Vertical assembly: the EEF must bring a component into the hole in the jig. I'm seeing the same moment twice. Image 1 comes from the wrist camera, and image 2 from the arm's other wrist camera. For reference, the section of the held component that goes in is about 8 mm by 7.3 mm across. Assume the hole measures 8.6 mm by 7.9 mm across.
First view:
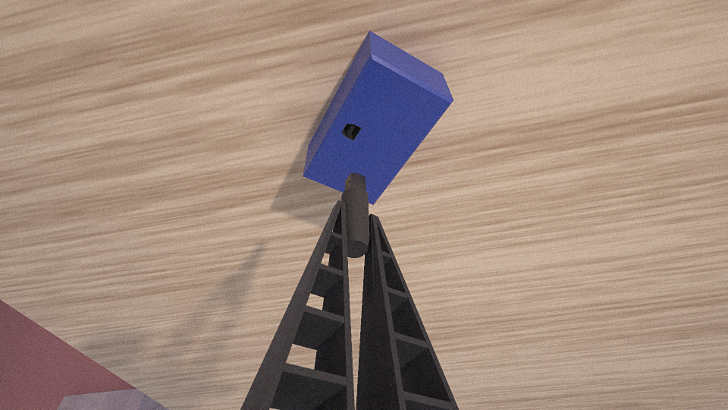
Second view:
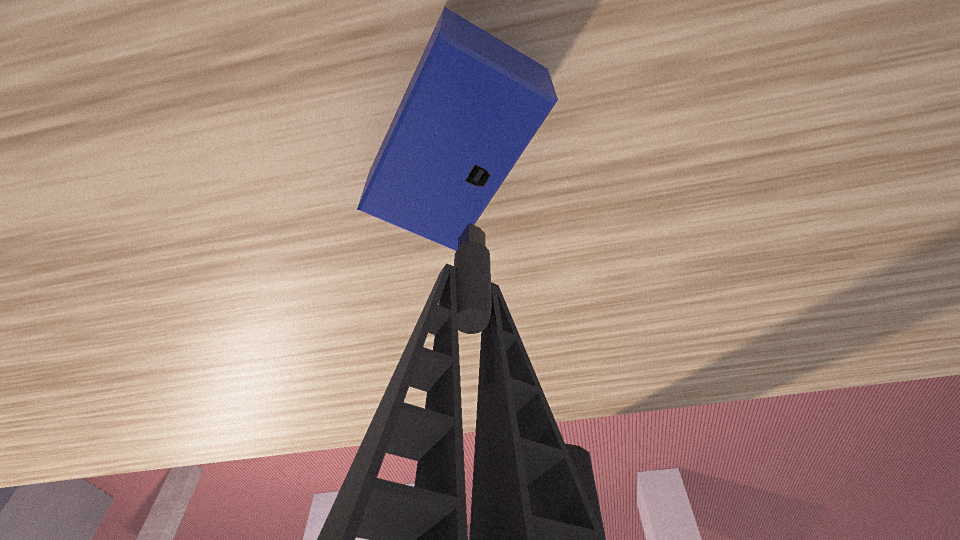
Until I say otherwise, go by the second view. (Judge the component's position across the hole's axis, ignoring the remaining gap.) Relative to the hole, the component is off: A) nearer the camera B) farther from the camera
A
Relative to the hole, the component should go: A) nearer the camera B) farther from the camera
B
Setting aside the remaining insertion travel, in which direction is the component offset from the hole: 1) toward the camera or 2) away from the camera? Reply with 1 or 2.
1
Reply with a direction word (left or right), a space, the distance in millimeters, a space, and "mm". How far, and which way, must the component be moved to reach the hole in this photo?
right 2.4 mm
